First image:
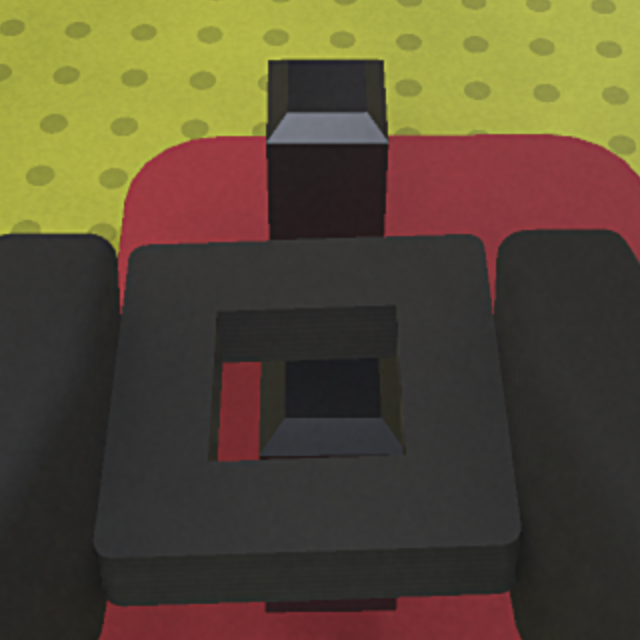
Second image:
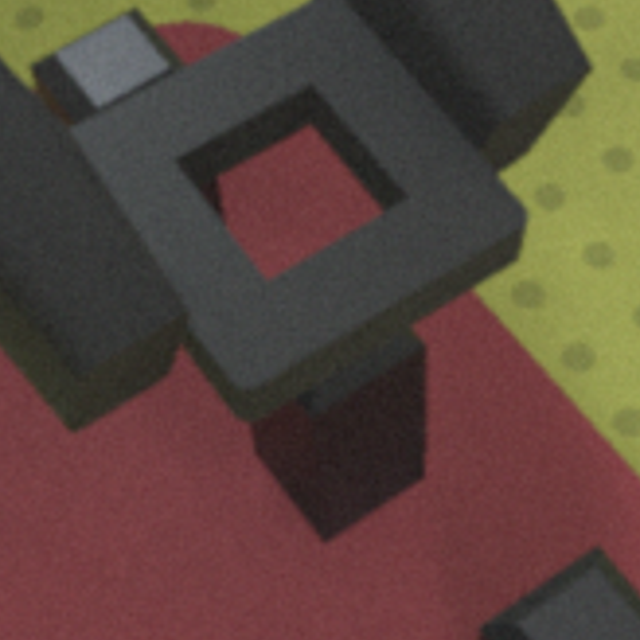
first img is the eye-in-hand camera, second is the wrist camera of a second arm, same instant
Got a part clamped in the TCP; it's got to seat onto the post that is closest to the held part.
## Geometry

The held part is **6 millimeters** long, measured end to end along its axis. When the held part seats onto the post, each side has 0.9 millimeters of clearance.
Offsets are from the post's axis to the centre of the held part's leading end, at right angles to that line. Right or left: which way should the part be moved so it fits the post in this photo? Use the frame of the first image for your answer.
right

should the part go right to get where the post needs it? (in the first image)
yes

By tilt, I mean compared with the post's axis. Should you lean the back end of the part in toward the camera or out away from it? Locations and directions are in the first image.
toward

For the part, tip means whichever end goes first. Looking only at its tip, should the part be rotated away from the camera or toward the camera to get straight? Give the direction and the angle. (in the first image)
Away from the camera, 4°

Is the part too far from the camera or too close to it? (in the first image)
Too close to the camera, by 7.6 mm.

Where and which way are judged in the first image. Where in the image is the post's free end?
(332, 377)

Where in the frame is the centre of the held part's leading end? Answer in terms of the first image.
(310, 431)

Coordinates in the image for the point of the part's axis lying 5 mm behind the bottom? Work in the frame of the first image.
(307, 387)

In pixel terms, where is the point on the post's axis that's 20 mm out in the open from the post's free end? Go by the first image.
(334, 206)

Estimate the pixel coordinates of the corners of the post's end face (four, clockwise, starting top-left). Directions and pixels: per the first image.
(285, 339), (377, 338), (381, 417), (284, 418)

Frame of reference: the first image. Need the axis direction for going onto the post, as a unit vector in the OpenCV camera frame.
[-0.01, 0.75, 0.67]

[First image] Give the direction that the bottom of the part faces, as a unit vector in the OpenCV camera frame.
[0.03, 0.79, 0.62]

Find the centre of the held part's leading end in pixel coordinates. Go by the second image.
(290, 219)

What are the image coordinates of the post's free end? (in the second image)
(327, 319)

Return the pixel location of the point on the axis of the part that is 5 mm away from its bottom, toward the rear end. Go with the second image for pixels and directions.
(290, 184)

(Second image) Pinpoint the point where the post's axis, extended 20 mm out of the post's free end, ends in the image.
(315, 174)

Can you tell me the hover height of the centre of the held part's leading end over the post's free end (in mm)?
3.9 mm

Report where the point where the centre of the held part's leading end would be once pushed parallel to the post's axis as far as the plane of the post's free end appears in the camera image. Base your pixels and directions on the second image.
(293, 245)

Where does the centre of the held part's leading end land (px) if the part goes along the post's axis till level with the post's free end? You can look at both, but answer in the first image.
(310, 461)

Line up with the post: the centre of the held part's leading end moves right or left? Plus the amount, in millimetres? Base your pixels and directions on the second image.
Right, 2.2 mm

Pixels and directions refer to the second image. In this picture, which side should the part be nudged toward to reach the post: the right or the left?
It should be nudged toward the right.
